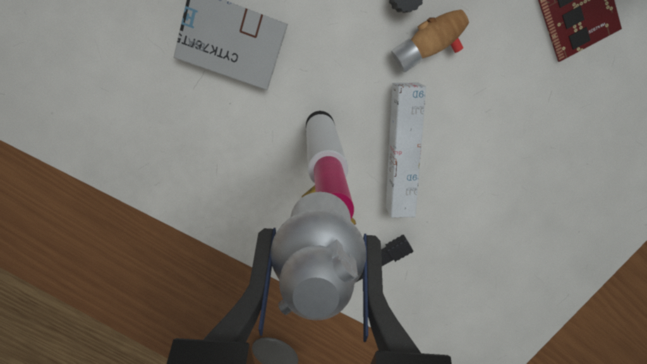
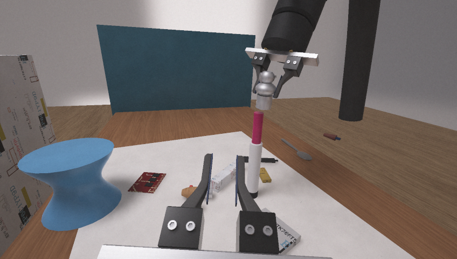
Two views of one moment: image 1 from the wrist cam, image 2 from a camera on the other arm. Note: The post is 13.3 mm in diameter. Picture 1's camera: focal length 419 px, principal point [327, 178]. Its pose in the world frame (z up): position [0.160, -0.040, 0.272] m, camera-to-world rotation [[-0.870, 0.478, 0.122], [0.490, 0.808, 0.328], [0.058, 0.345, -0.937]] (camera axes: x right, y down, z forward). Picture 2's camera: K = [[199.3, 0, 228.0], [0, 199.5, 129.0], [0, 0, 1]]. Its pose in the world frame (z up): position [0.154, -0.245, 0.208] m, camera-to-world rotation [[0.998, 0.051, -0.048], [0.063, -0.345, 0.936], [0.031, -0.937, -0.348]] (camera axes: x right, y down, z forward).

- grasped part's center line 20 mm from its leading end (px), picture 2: [265, 92]
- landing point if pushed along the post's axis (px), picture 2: [262, 113]

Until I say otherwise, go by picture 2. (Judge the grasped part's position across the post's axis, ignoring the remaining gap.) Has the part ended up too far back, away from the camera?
No
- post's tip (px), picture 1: [335, 210]
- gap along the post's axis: 8 mm
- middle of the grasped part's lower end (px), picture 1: [320, 220]

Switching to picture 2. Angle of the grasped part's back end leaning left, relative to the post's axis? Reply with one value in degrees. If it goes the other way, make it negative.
-2

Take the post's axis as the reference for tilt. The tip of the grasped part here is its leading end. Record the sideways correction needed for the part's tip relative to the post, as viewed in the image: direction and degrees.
Right, 2°
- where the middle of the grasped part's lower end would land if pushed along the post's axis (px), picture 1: [319, 210]
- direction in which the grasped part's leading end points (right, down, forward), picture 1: [0.01, -0.29, 0.96]
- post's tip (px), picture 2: [258, 112]
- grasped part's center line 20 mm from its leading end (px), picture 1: [318, 246]
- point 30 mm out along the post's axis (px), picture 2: [260, 90]
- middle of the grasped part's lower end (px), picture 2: [263, 107]

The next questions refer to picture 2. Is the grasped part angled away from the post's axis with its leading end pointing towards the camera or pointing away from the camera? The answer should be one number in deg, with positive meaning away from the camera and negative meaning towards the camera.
4

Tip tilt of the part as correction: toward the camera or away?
As correction, the tip should be tilted 4° toward the camera.
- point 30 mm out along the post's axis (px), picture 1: [343, 253]
